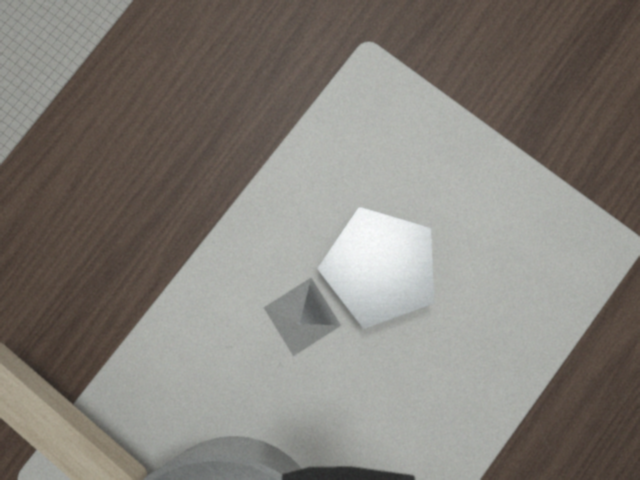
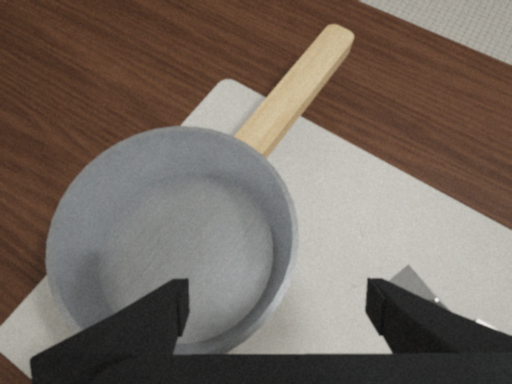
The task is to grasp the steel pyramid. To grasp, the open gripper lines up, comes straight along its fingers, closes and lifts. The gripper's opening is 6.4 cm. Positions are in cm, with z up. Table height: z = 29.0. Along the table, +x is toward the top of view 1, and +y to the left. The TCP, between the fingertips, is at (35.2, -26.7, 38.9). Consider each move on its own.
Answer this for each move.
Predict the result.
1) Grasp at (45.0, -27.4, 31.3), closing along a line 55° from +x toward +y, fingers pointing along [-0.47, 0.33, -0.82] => It slips out as the fingers close.
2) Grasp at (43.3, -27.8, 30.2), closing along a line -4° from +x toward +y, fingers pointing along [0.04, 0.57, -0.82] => A finger hits the pentagonal steel block on the way in.
